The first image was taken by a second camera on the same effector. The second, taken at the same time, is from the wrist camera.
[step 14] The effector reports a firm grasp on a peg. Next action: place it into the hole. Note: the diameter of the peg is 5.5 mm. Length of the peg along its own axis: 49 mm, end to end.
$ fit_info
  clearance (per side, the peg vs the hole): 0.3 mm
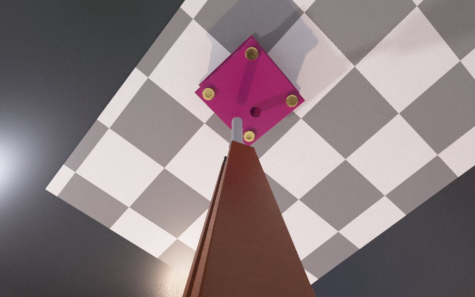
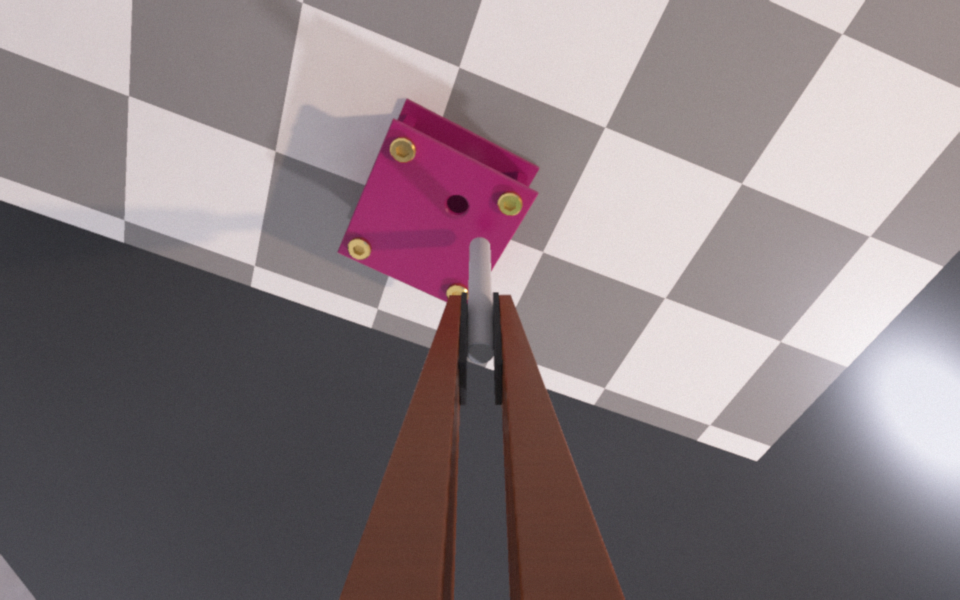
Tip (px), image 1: [237, 121]
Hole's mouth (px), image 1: [255, 112]
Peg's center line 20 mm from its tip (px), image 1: [237, 139]
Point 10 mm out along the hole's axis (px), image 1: [256, 117]
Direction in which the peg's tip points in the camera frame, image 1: [-0.02, -0.51, 0.86]
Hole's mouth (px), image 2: [457, 205]
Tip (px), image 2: [479, 246]
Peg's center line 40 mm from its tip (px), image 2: [480, 328]
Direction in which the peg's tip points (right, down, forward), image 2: [-0.02, -0.51, 0.86]
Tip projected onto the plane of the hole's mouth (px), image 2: [482, 234]
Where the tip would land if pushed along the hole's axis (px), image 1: [237, 117]
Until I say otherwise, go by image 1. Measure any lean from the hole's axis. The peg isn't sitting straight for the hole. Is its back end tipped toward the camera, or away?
Away
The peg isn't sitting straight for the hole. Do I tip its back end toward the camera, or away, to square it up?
Toward
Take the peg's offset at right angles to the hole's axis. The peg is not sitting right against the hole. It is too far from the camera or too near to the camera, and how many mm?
Too far from the camera, by 2.6 mm.
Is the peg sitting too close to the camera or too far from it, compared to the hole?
Too far
